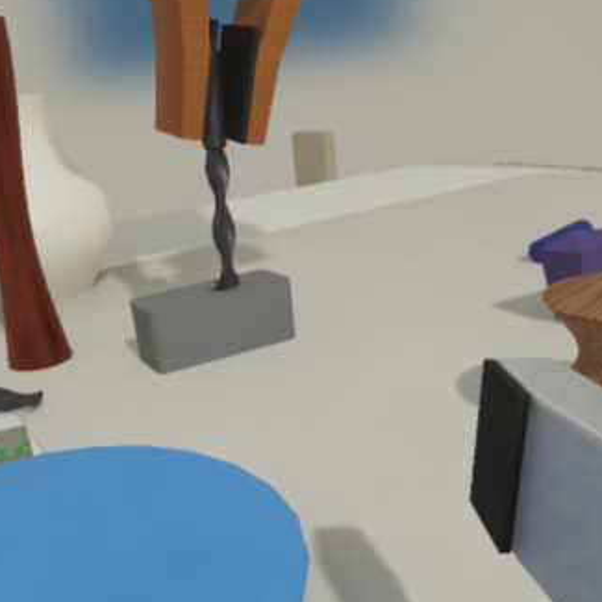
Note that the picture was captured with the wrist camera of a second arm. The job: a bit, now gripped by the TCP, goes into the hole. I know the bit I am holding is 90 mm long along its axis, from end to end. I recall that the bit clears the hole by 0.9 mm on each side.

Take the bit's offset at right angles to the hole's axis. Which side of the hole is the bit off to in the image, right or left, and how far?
Right, 3.0 mm
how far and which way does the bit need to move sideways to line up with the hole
3.0 mm left
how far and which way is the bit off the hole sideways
3.0 mm right
